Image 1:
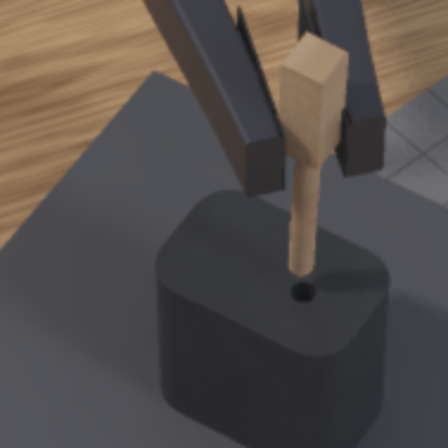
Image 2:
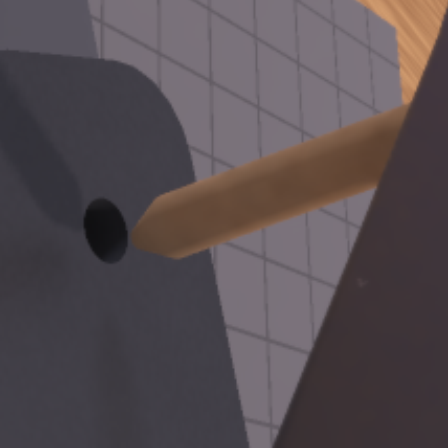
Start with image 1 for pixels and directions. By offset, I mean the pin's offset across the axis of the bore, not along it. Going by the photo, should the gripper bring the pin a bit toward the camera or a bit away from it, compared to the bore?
A bit toward the camera, 2.0 mm.

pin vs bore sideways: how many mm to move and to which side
0.7 mm, right

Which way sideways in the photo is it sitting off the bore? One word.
left

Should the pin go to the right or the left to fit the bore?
It should go to the right.

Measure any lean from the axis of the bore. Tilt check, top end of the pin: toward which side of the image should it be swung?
Left

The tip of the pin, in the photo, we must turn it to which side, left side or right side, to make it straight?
right

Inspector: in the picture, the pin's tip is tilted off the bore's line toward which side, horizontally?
Left

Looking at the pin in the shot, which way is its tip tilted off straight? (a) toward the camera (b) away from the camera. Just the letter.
b
